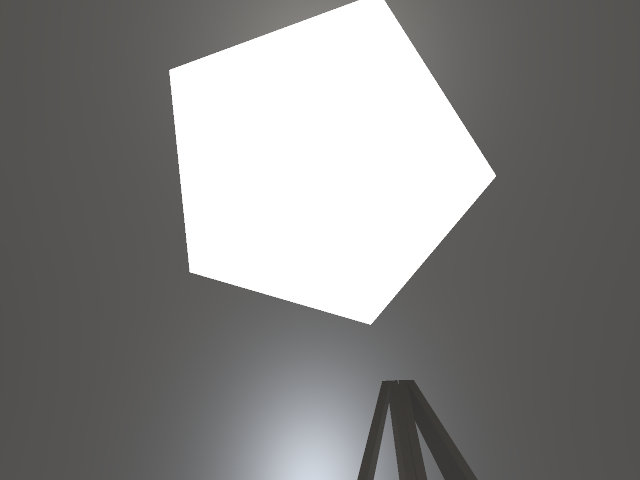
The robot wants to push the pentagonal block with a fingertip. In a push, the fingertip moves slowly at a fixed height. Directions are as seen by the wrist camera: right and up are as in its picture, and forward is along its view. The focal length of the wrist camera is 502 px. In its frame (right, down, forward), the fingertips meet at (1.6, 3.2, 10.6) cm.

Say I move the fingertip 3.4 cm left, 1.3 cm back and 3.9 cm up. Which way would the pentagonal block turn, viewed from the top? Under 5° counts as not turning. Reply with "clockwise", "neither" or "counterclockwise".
clockwise

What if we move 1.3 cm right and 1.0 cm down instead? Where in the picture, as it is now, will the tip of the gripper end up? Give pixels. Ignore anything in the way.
(458, 437)
